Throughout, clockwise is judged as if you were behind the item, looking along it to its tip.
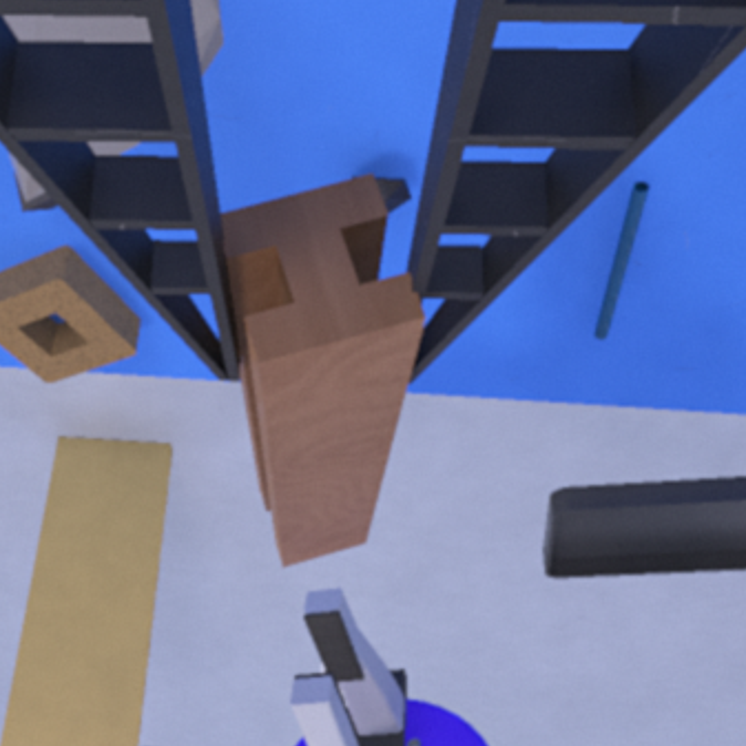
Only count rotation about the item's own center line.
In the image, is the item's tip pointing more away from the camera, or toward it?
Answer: away
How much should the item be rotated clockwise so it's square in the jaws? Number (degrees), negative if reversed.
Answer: 17.9
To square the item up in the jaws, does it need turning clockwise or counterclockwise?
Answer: clockwise
